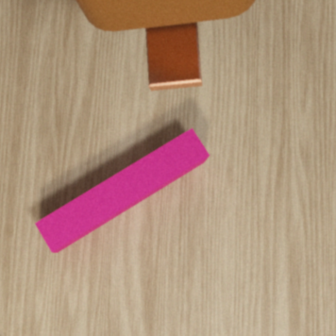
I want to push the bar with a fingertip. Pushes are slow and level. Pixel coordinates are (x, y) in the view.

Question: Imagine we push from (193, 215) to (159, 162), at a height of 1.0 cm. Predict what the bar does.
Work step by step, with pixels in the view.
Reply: In the view, it goes mostly up.
The center of mass is at (123, 191).
The push's line passes right of the center of mass.
Pushing up, right of the center of mass, turns it counterclockwise.
Answer: It slides, and turns counterclockwise by about 25° (seen from above).
